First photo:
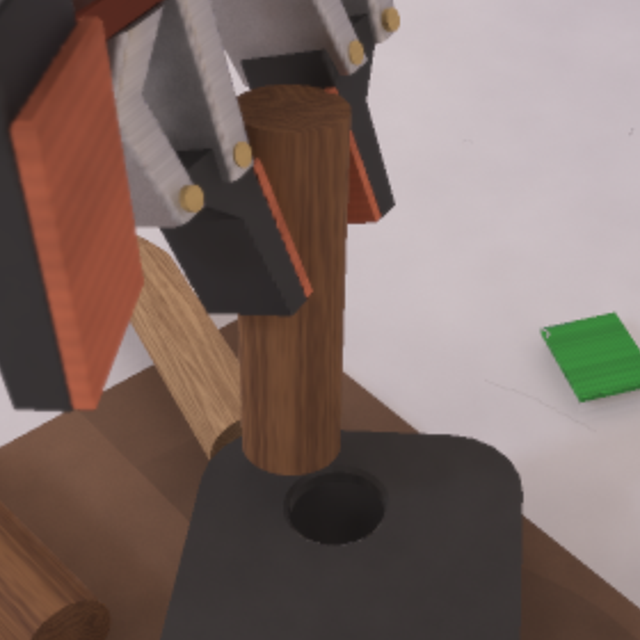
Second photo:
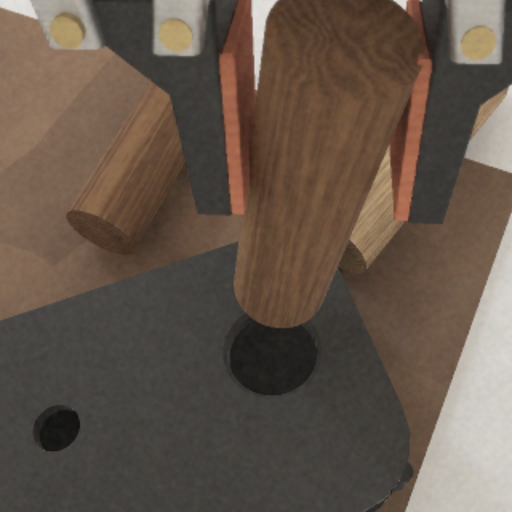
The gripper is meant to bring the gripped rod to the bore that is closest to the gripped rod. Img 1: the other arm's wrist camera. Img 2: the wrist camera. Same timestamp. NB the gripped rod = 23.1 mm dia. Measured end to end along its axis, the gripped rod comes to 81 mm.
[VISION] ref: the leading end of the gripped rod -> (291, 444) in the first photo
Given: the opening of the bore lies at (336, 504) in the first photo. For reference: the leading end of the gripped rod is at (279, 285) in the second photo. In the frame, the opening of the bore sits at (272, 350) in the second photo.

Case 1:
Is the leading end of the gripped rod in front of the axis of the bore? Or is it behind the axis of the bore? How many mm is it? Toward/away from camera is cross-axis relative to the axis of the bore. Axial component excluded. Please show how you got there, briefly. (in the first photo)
The first photo: lower end at (291, 444), bore at (336, 504)
The second photo: lower end at (279, 285), bore at (272, 350)
Let g be the gap along the axis, d the offset away from the first photo's camera, and s the offset to the right in the first photo
s ≈ -9.1 mm
In the first photo it looks 15.0 mm out along the axis: 0.66 g + 0.75 d + 0.02 s = 15.0
In the second photo it looks 4.4 mm across the axis (right is positive): 0.92 d + 0.39 s = 4.4
Solving: g = 13.2 mm, d = 8.6 mm
Answer: behind, 8.6 mm
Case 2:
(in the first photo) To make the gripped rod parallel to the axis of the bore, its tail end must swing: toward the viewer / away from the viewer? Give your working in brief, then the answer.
If it were straight, the gripped rod would be seen about 45° from end-on
It's seen about 52° from end-on
Its tail end leans 52 - 45 = 7° away from the viewer, so its lower end points toward the viewer
Answer: toward
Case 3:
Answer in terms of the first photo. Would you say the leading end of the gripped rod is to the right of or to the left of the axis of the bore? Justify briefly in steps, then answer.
Lower end at (291, 444), bore at (336, 504)
Gap along the axis ≈ 13.2 mm
Pushed straight in, it lands at (296, 482)
Its miss has a component of 37.5 px to the left
Scale that way ≈ 4.13 px/mm
Offset = 37.5 / 4.13 = 9.1 mm
Answer: left
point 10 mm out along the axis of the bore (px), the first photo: (333, 476)
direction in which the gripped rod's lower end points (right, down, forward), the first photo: [-0.05, 0.75, 0.66]
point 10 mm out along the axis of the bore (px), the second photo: (270, 335)
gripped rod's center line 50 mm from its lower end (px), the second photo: (311, 167)
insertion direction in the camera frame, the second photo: [0.04, 0.46, 0.89]
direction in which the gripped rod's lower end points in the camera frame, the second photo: [-0.13, 0.45, 0.89]
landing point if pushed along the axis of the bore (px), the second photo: (282, 307)
